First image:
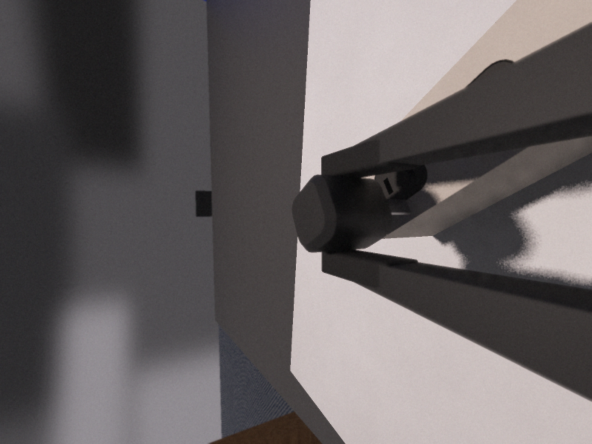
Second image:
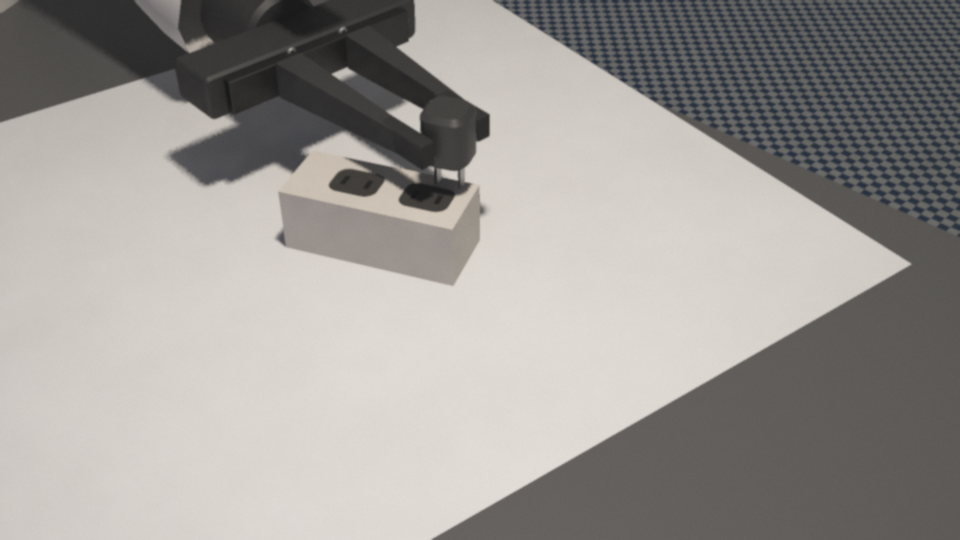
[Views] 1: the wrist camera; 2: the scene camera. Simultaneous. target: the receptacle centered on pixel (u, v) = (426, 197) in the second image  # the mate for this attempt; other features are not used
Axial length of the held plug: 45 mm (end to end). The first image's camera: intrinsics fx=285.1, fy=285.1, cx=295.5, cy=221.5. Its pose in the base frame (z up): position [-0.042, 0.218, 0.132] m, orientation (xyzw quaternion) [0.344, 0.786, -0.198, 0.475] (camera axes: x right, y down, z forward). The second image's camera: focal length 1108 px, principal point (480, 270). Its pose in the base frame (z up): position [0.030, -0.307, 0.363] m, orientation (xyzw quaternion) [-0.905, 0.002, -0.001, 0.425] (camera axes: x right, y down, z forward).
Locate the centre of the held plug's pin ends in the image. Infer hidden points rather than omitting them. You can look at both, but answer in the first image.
(397, 214)
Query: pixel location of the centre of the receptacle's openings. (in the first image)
(398, 178)
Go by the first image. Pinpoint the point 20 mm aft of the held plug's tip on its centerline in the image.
(360, 214)
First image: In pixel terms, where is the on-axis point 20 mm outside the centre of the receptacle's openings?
(362, 175)
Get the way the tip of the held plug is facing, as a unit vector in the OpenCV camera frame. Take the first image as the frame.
[0.88, -0.01, 0.47]
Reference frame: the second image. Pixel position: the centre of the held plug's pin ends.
(449, 183)
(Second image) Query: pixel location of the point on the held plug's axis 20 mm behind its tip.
(448, 150)
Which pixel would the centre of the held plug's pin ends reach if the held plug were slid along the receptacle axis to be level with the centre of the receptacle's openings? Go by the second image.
(449, 184)
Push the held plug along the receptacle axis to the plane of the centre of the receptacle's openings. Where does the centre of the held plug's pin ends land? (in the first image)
(398, 214)
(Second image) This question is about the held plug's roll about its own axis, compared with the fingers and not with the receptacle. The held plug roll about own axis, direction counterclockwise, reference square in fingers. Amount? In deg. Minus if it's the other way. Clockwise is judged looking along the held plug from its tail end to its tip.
+28
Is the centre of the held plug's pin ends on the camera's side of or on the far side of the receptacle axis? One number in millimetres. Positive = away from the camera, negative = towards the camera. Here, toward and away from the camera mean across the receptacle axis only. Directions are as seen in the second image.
+10
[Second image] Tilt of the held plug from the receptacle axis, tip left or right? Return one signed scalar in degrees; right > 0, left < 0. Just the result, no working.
0
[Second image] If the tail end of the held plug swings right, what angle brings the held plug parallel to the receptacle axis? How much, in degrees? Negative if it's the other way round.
0
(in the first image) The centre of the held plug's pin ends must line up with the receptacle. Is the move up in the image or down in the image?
up
